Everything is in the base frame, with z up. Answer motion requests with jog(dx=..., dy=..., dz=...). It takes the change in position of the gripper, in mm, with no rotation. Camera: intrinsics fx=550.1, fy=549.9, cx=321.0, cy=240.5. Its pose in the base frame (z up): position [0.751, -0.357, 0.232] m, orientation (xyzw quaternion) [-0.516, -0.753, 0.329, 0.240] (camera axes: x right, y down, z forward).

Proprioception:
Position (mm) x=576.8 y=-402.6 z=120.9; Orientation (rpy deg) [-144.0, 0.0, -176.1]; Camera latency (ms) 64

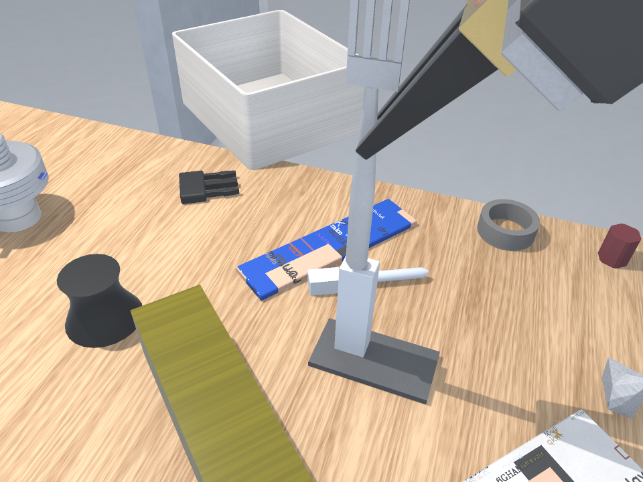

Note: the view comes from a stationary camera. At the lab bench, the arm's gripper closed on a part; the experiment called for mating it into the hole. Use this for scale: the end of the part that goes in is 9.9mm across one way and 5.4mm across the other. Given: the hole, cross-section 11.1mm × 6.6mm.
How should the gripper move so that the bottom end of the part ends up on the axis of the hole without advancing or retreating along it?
jog(dx=-4.9, dy=0.6, dz=0.0)
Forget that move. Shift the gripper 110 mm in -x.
jog(dx=-110.0, dy=0.0, dz=0.0)
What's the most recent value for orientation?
[-144.0, 0.0, -176.1]
